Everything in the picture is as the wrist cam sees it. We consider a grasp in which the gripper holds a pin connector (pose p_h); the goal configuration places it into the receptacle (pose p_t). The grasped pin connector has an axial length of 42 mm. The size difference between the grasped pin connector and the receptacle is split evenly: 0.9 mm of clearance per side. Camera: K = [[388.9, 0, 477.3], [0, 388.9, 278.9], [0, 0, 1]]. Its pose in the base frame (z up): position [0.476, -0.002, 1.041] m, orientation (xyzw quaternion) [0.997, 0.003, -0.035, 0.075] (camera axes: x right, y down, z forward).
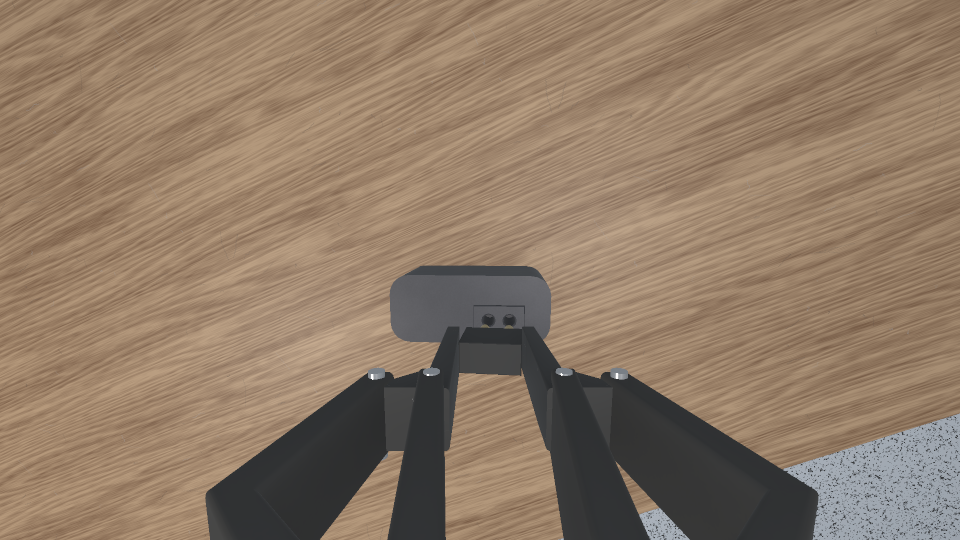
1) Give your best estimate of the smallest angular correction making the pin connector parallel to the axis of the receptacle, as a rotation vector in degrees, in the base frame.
[0, 3, 0]
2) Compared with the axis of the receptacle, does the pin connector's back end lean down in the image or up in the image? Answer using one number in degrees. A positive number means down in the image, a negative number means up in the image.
0
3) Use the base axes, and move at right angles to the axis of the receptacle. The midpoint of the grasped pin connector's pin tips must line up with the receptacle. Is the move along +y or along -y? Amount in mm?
2.4 mm -y
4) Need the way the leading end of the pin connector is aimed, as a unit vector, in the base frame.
[0.05, 0.00, -1.00]
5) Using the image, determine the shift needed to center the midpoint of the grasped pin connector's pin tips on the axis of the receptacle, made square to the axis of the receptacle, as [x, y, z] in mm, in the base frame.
[0.6, -2.4, 0.0]
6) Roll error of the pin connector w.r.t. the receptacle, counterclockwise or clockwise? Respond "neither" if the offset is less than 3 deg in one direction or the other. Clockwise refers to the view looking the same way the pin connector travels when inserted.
neither
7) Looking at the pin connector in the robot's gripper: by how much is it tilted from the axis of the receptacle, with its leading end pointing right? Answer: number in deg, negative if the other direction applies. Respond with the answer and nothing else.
3
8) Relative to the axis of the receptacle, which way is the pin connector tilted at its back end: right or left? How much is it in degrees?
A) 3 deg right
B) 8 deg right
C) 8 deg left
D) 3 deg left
D
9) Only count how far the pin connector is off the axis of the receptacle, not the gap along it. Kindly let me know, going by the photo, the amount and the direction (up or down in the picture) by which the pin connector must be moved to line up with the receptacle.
Down, 2.4 mm
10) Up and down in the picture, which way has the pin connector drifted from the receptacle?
Up
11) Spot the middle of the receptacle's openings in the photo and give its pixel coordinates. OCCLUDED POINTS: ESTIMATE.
[498, 320]
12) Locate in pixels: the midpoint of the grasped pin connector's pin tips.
[496, 329]
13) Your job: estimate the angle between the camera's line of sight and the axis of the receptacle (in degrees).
15
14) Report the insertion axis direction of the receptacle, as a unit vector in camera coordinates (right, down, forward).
[0.07, -0.15, 0.99]
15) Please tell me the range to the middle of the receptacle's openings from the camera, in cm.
22.4 cm
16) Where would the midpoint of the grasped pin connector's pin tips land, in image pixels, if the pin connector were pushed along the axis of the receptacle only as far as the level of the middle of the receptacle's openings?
[497, 316]
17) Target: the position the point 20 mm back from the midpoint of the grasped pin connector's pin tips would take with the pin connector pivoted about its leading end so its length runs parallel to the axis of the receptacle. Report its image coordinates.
[496, 341]
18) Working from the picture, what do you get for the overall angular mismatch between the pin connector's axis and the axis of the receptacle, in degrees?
3
